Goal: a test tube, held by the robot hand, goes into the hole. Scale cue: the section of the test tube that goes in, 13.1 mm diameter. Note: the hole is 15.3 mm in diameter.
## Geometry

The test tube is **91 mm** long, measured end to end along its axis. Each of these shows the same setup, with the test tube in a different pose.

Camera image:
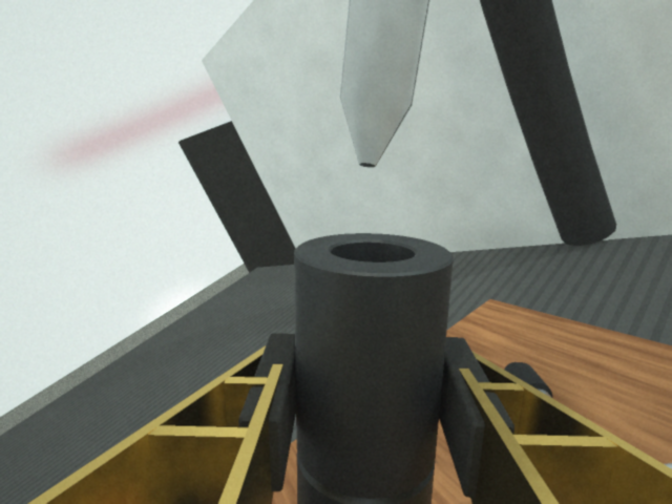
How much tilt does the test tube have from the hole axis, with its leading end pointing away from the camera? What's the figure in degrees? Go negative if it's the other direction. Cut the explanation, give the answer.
+10.9
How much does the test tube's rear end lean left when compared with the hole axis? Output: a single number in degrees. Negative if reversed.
-5.7
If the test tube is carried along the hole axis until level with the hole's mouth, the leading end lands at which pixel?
(364, 239)

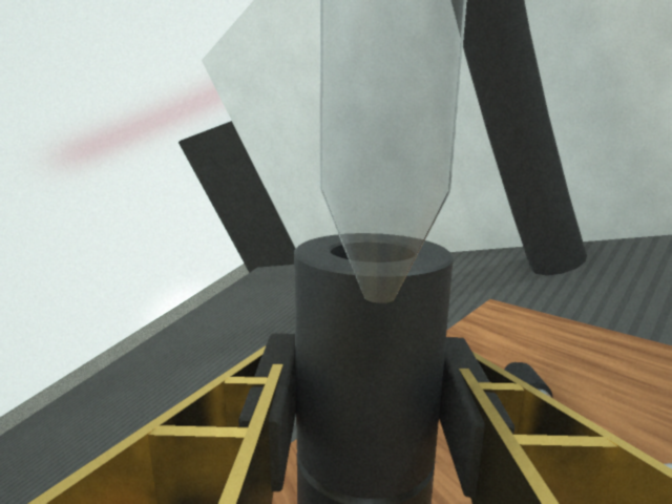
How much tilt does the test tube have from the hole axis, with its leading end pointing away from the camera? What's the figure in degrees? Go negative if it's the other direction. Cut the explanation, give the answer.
0.0
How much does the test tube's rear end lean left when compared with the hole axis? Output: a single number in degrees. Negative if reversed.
0.0
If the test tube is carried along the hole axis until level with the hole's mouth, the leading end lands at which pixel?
(378, 322)

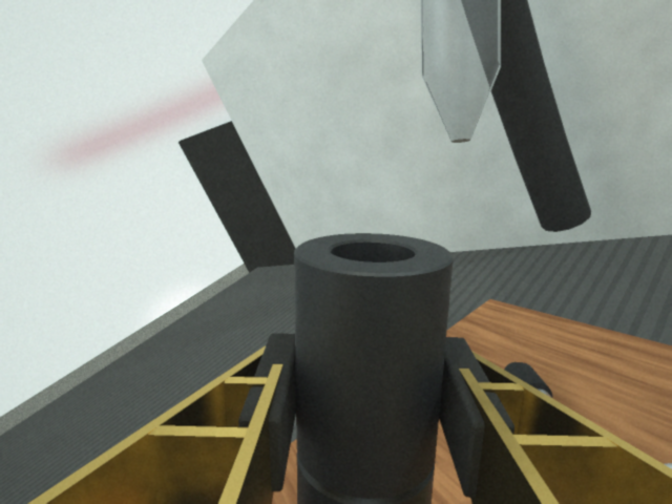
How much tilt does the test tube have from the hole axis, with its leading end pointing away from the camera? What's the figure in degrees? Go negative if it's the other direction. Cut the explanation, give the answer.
-11.3
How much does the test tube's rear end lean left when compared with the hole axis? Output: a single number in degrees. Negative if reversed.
+4.5
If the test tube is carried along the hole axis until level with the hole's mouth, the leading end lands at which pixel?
(451, 248)

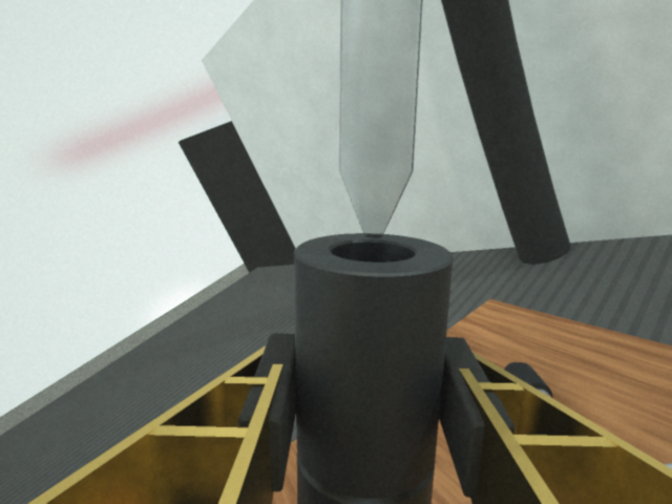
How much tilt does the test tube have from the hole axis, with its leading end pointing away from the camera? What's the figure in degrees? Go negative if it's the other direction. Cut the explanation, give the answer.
+0.1
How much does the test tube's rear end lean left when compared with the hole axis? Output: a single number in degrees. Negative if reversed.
+0.2
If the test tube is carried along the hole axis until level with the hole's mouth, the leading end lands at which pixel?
(372, 248)

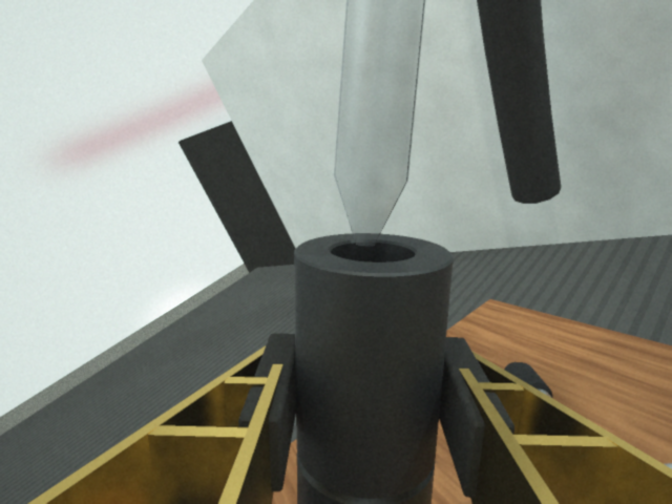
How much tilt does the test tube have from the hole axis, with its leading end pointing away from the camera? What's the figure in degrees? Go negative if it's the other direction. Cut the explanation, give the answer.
-7.5
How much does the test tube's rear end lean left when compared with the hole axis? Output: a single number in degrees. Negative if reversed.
-2.9
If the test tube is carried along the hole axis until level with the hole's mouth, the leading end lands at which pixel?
(364, 251)

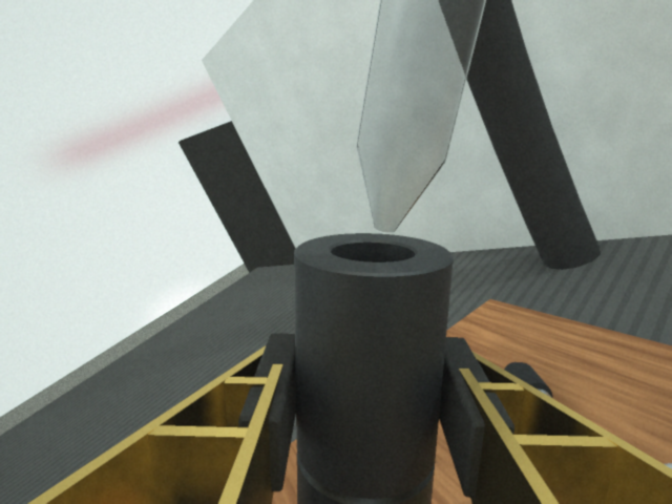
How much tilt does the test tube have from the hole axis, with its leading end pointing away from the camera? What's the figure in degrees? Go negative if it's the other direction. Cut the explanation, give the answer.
+7.0
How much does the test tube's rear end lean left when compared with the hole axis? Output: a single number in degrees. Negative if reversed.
-8.6
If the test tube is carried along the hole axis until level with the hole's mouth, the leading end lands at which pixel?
(383, 266)

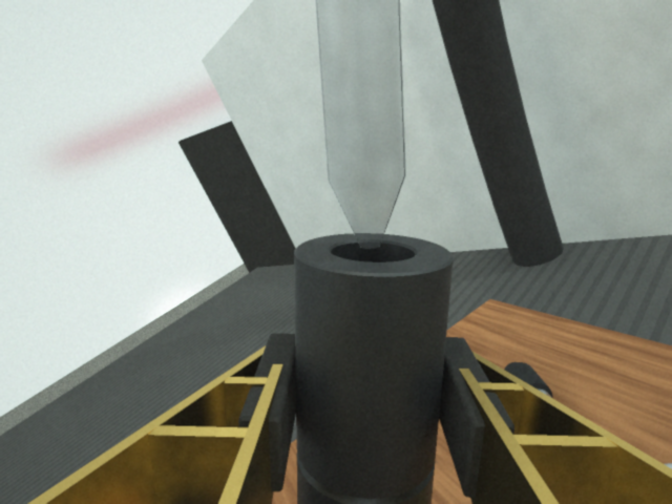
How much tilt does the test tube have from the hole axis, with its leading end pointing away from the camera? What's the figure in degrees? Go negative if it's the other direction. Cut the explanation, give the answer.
-3.4
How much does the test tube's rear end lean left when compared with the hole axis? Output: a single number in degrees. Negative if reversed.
+4.9
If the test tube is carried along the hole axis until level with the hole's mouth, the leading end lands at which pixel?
(369, 255)

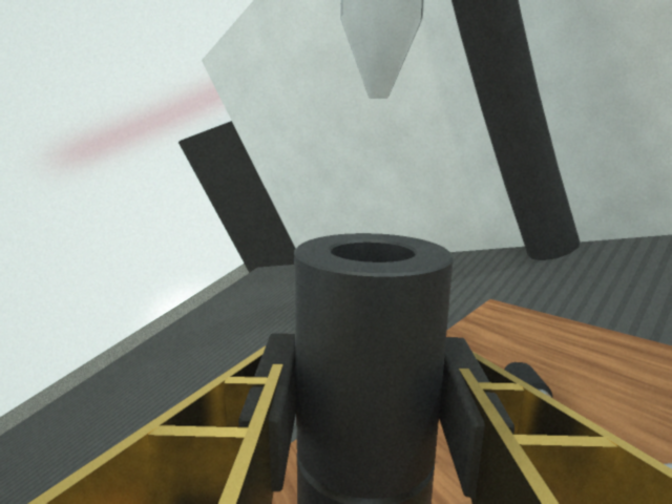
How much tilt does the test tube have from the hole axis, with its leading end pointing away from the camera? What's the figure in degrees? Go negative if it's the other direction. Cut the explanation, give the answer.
0.0
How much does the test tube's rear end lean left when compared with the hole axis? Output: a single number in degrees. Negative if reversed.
0.0
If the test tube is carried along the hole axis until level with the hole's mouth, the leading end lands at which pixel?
(372, 249)
